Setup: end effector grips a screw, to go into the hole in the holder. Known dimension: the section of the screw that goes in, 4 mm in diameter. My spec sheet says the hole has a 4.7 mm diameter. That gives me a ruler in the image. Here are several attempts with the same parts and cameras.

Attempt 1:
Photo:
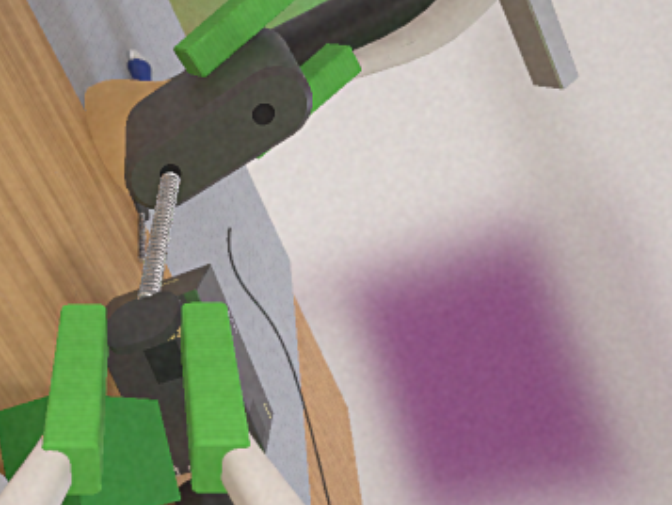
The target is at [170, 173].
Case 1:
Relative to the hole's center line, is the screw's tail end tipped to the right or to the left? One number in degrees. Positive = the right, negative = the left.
-10
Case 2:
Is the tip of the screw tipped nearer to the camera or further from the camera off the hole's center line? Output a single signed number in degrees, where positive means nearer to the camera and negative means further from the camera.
12
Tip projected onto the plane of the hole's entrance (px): [169, 162]

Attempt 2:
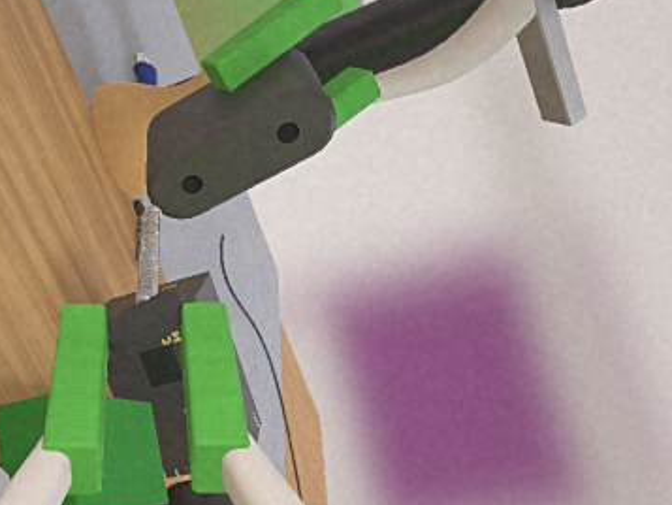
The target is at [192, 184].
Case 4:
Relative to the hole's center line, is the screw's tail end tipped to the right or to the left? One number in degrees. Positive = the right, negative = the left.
-2
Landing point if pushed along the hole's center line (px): [152, 195]

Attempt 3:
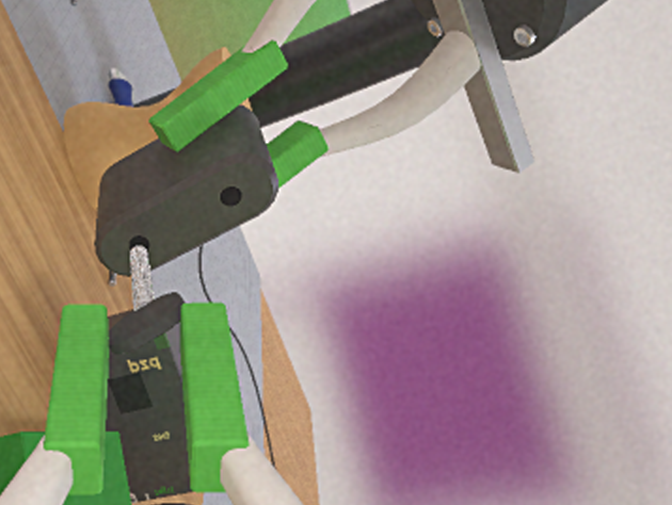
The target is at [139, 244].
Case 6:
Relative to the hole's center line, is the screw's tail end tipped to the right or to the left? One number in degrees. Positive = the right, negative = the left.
2
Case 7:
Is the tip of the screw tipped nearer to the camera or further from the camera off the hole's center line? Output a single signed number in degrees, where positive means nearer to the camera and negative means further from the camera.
-14
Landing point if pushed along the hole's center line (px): [138, 244]

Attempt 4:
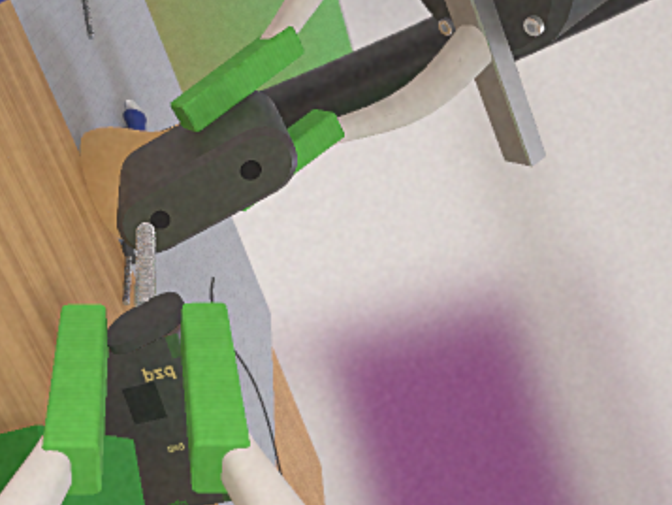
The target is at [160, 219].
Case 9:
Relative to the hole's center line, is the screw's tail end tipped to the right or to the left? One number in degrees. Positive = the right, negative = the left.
0
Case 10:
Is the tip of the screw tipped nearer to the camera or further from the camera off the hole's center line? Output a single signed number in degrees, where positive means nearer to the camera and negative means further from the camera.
-2
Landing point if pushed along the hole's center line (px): [145, 212]

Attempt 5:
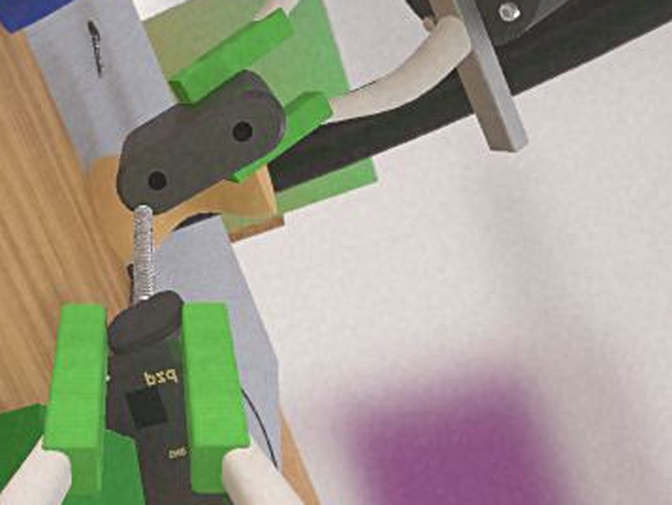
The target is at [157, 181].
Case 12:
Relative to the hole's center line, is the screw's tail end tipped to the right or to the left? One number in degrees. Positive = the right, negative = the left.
2
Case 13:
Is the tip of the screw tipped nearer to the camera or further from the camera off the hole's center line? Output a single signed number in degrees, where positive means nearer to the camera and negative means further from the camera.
9
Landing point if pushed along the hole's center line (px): [145, 180]
